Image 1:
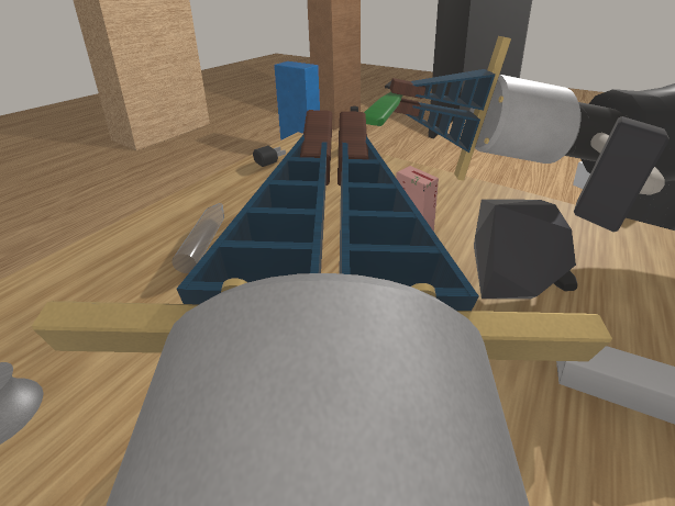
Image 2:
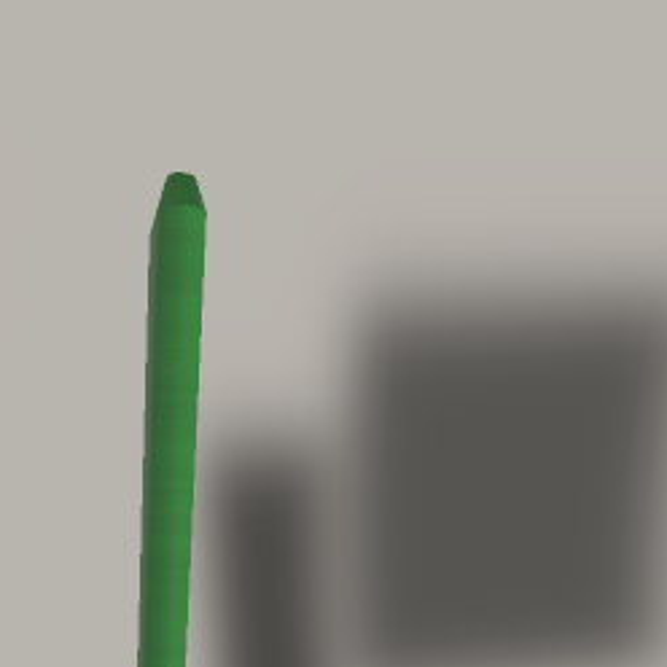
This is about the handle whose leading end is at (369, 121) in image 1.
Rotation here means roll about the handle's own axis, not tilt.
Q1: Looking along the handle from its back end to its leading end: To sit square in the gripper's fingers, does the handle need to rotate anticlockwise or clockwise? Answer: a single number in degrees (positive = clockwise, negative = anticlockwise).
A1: -6.6
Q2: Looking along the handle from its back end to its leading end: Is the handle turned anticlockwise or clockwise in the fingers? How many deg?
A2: Clockwise, 6.6 degrees
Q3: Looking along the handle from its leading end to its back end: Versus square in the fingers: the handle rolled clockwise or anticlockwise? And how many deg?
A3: Anticlockwise, 6.6 degrees
